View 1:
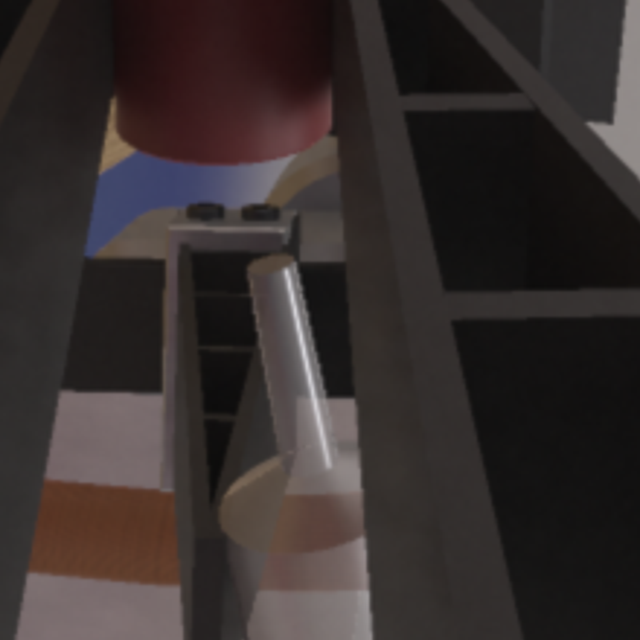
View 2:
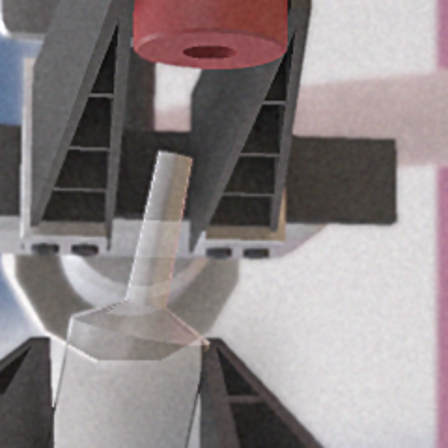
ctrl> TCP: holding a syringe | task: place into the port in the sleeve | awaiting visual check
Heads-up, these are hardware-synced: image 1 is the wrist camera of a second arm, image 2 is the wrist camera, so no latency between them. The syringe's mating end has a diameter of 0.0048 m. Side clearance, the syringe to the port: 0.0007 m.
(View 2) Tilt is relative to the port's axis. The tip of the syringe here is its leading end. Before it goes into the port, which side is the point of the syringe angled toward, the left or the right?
It's angled toward the right.
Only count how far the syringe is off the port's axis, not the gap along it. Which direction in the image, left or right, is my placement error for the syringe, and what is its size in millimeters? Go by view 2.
Left, 4 mm
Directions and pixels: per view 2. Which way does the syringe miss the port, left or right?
left
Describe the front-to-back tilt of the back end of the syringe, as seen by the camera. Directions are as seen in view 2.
Leaning away from the camera
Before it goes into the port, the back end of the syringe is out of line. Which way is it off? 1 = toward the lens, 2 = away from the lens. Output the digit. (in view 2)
2
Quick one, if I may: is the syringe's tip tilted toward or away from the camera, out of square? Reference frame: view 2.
Toward
